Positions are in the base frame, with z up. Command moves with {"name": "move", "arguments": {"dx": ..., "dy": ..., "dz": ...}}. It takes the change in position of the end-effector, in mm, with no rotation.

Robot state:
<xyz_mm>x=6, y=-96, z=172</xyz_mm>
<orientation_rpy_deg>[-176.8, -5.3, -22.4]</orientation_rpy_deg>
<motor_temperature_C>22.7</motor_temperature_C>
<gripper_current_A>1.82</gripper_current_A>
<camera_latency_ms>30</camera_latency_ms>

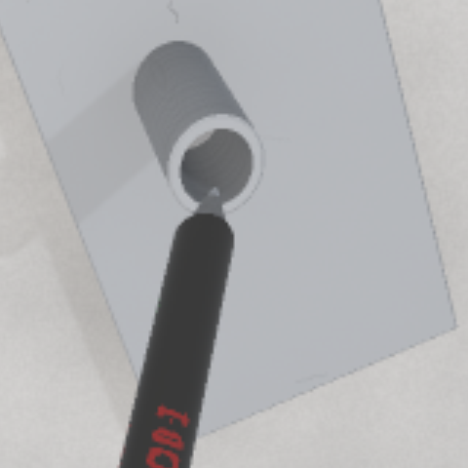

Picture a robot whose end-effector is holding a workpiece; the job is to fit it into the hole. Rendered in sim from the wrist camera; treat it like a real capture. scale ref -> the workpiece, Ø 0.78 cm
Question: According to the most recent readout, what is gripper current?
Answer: 1.82 A
